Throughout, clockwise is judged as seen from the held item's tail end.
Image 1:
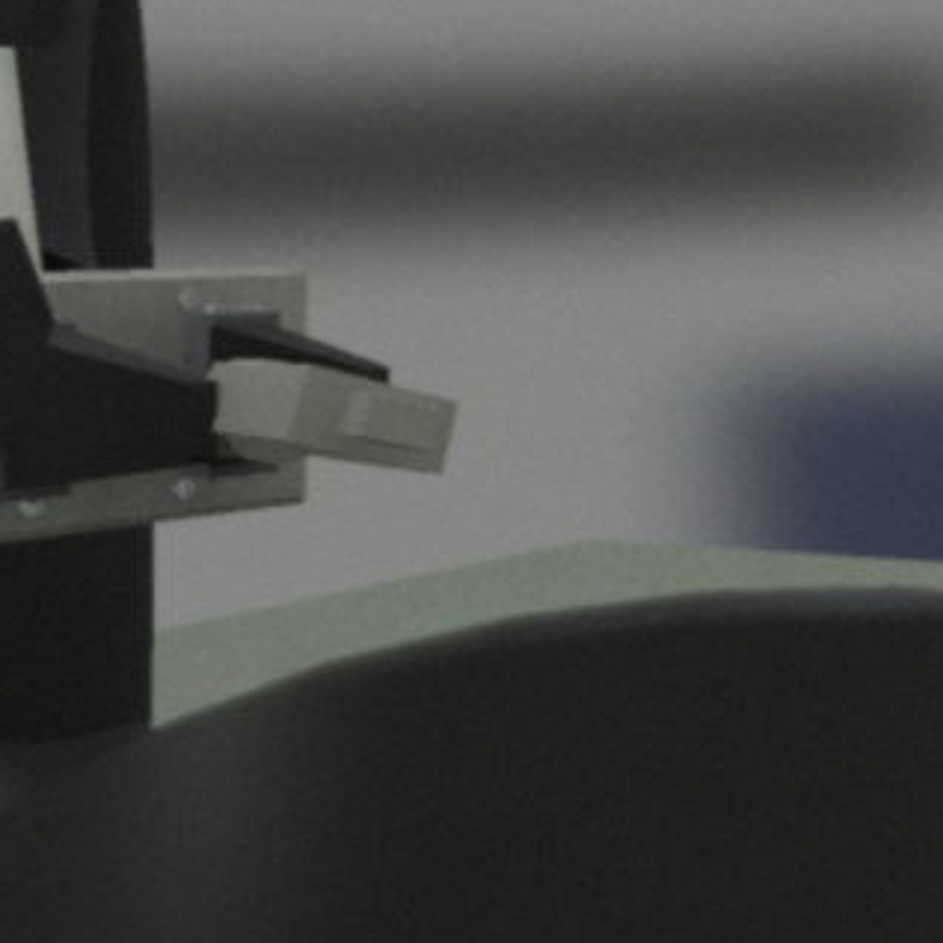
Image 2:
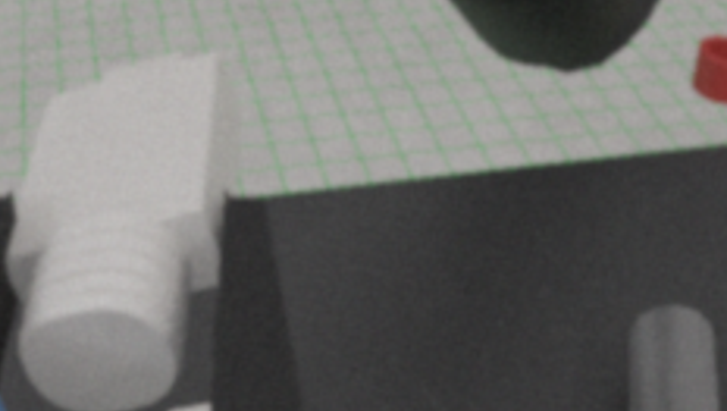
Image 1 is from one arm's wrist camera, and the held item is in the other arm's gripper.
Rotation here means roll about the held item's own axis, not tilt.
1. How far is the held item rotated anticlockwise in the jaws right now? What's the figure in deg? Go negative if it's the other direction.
+17
